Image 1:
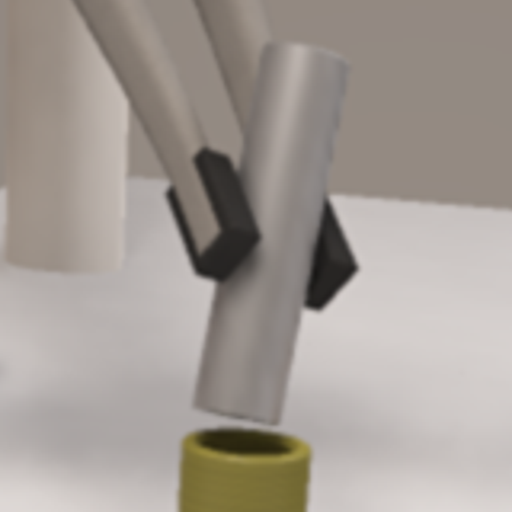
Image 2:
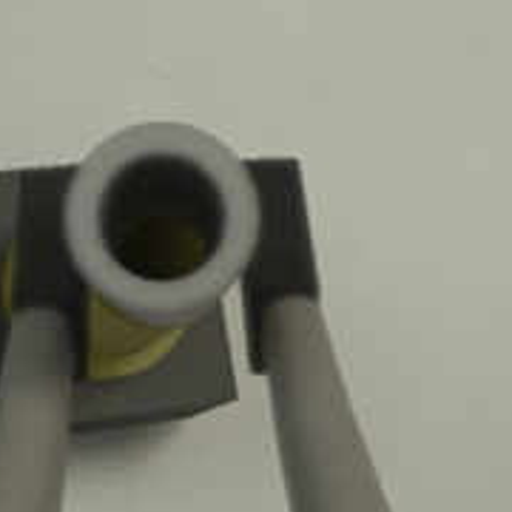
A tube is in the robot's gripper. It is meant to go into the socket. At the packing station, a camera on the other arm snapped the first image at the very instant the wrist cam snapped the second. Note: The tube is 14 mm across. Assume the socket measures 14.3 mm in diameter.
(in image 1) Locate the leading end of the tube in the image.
(235, 416)
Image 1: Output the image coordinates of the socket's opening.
(247, 442)
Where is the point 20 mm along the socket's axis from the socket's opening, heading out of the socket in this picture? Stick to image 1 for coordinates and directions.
(255, 314)
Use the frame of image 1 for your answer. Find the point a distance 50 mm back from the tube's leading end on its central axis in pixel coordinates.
(298, 98)
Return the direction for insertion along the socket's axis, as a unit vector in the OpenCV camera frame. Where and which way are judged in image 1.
[-0.09, 0.95, 0.29]
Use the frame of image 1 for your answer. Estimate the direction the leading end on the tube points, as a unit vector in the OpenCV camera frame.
[-0.19, 0.98, 0.02]
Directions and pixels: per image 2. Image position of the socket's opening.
(154, 237)
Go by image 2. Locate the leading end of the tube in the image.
(163, 261)
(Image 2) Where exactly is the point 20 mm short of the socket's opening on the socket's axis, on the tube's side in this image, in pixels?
(204, 194)
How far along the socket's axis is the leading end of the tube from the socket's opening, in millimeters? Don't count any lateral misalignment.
3.4 mm
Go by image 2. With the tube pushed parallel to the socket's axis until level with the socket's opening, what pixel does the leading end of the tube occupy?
(156, 267)
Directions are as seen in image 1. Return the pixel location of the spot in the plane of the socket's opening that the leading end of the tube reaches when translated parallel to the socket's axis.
(234, 437)
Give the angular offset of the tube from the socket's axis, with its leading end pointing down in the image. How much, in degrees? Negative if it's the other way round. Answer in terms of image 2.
-8
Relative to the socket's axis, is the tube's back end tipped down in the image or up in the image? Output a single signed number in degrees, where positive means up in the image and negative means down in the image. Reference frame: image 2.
-8
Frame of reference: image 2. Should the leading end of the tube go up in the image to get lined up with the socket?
yes
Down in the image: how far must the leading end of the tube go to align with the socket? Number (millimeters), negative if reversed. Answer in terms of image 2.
-3.3
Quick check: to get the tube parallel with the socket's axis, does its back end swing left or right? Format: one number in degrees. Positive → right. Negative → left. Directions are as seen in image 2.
15
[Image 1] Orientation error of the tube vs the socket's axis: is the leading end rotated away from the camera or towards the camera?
towards
